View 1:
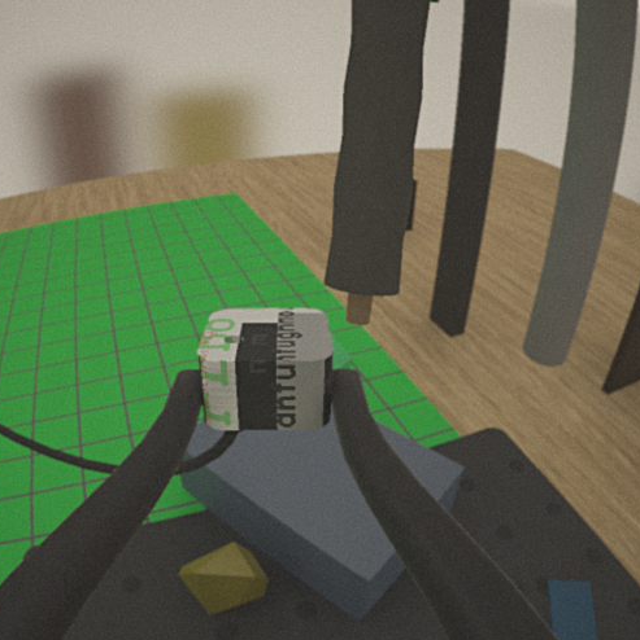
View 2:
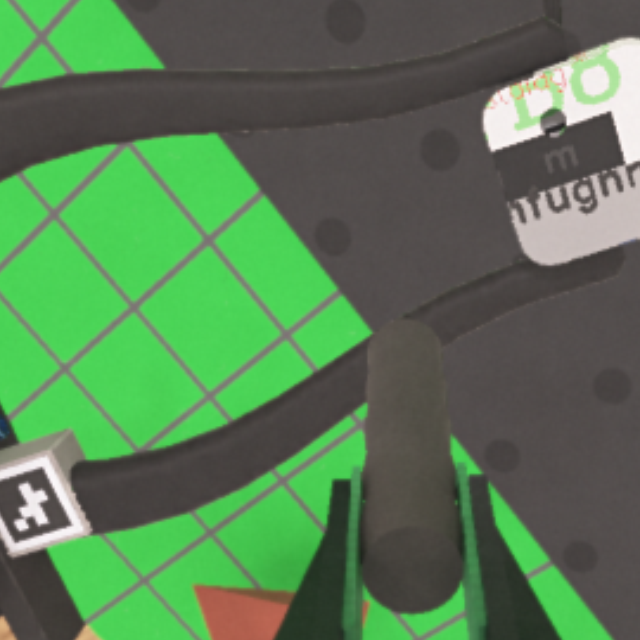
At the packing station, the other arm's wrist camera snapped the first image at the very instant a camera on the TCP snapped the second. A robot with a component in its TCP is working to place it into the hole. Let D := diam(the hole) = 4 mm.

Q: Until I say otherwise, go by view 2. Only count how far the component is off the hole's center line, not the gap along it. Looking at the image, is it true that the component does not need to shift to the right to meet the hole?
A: No
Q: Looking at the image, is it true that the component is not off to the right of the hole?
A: Yes
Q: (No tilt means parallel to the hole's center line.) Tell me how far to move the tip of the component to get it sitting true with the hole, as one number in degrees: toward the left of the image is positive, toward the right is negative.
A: -8°
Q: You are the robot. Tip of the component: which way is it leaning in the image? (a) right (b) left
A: b
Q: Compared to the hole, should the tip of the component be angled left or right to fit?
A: Right.
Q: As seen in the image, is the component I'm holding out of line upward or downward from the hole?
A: downward
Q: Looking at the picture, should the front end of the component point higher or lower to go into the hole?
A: lower
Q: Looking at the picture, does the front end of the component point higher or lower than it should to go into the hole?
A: higher
